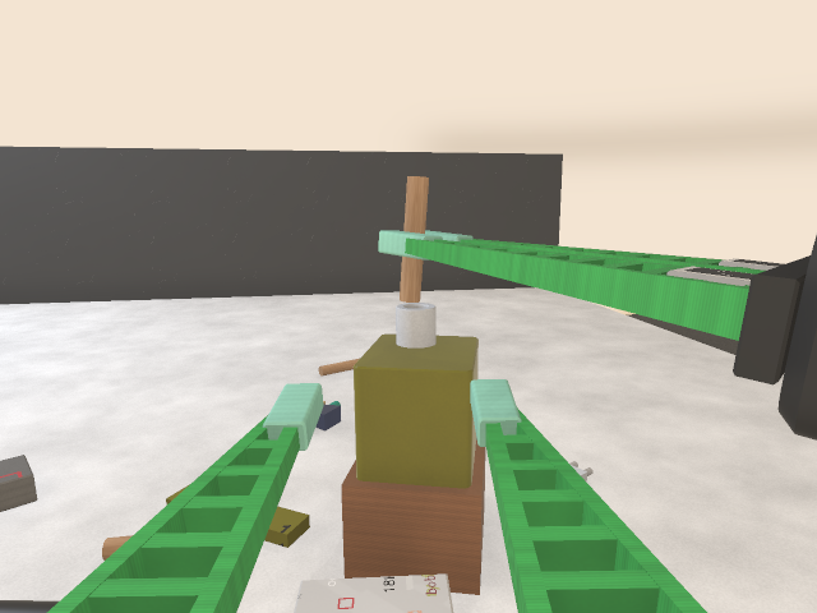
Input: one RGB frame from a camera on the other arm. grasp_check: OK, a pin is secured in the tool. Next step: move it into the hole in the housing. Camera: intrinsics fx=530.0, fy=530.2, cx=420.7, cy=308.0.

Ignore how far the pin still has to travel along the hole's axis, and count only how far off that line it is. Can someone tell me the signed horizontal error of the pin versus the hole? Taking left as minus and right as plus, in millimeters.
-2.3 mm
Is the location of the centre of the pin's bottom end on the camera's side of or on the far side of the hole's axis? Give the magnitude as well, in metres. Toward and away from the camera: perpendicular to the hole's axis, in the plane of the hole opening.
Hard to tell from this view: probably between 0.0120 m to the camera's side and 0.0010 m to the camera's side. A closer look or another angle would help.
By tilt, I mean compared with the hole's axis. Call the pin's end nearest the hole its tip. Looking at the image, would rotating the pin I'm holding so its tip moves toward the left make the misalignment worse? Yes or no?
Yes
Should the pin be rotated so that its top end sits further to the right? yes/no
no
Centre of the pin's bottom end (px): (409, 300)
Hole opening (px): (416, 306)
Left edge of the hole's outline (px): (404, 306)
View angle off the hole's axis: 79°
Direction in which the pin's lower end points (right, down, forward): [-0.07, 0.98, 0.20]
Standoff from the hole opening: 0.0025 m
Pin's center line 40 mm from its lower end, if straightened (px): (408, 187)
